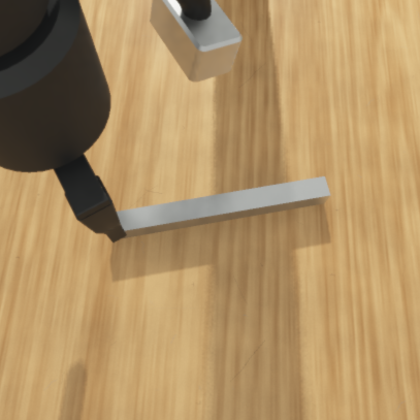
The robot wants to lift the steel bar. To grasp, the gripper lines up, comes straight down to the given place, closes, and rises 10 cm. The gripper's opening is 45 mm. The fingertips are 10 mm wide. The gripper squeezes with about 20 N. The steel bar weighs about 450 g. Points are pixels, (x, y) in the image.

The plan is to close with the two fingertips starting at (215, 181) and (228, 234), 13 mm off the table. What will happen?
It's held firmly, and lifts cleanly.
